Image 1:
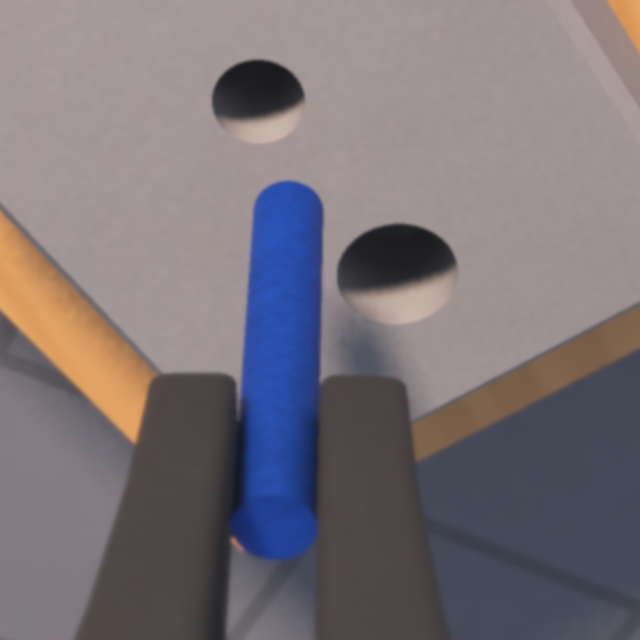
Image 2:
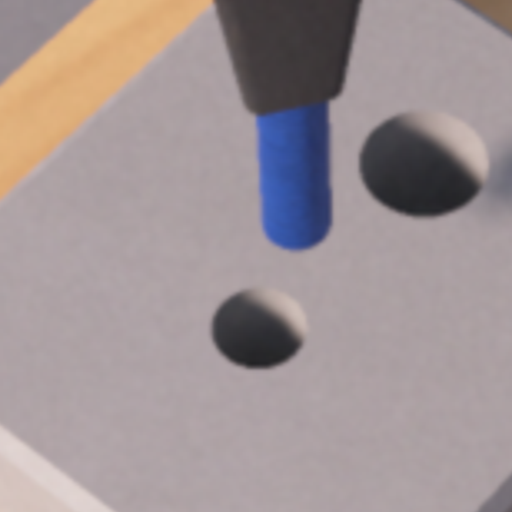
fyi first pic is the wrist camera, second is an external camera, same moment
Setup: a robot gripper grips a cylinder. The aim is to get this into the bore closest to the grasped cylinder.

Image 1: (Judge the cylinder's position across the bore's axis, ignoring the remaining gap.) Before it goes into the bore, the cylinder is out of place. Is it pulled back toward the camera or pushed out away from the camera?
Pushed out
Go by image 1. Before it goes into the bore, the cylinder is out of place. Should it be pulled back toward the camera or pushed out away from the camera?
Pulled back
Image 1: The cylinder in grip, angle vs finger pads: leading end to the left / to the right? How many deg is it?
0 degrees
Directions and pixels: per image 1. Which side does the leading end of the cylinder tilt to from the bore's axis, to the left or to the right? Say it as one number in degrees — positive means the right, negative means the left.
1
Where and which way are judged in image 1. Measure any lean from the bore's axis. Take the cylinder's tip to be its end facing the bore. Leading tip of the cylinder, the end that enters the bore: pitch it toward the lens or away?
Toward the lens
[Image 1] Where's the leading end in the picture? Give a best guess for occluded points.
(288, 211)
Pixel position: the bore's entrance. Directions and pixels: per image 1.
(258, 102)
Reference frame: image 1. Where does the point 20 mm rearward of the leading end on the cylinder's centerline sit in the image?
(281, 371)
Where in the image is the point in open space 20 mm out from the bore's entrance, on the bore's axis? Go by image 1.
(253, 251)
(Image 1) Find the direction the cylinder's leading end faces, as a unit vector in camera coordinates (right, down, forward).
[0.02, -0.69, 0.73]
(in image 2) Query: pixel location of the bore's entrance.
(259, 328)
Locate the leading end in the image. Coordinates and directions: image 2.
(297, 220)
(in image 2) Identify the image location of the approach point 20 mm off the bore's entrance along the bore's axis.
(257, 177)
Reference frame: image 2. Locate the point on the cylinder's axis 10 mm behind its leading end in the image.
(294, 145)
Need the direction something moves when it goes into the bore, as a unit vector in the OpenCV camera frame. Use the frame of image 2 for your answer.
[-0.04, 0.67, 0.74]
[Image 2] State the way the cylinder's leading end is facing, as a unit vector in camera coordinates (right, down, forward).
[-0.01, 0.65, 0.76]
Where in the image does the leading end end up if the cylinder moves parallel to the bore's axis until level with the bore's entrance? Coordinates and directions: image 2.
(296, 292)
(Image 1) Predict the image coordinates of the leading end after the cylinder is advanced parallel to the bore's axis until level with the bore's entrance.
(289, 142)
